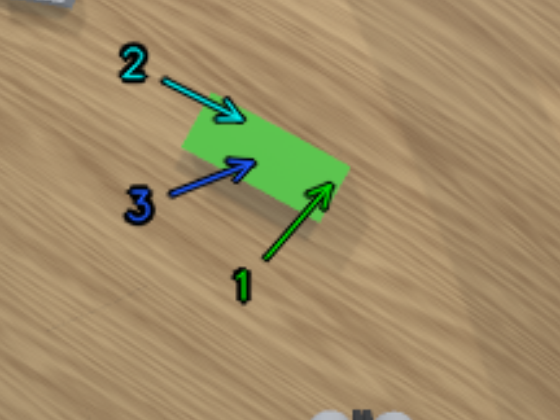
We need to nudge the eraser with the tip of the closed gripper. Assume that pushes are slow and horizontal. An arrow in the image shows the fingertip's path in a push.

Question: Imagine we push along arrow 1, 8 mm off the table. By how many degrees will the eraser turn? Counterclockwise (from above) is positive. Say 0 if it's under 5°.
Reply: 34
